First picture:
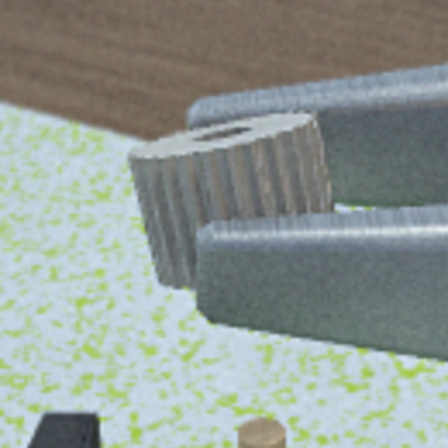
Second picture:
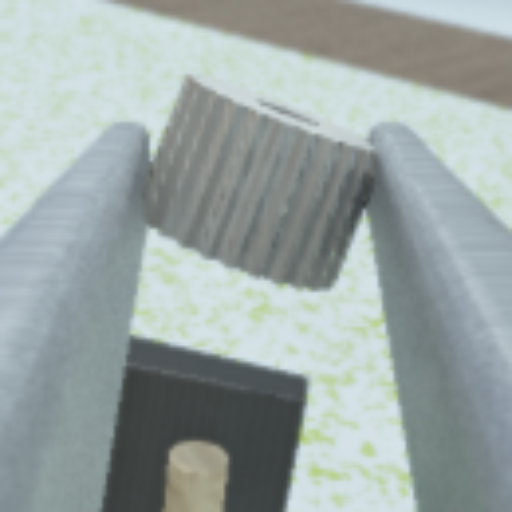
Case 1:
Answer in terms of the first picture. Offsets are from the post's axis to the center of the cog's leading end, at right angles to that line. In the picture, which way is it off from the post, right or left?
left
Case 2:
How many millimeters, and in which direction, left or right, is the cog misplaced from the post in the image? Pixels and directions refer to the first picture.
1 mm, left
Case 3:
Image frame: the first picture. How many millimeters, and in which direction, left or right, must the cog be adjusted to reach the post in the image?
1 mm, right
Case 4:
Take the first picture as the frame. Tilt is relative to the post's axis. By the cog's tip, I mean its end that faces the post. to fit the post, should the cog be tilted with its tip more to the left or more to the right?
left
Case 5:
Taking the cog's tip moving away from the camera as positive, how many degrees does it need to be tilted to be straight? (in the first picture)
15°
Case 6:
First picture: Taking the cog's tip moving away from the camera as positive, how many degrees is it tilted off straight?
-15°
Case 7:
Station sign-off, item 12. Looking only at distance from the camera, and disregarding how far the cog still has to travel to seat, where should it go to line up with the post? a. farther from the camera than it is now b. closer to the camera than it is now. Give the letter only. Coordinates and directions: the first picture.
b
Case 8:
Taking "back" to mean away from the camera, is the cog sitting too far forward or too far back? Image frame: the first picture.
too far back
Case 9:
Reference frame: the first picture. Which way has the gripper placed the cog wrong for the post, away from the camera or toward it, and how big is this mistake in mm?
Away from the camera, 1 mm.
